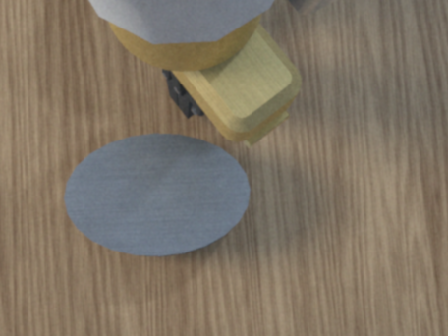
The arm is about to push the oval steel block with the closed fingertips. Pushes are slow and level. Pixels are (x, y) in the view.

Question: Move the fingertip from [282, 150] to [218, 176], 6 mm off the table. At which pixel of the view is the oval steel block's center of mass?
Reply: [158, 197]

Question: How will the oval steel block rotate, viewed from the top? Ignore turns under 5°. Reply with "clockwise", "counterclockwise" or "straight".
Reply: straight
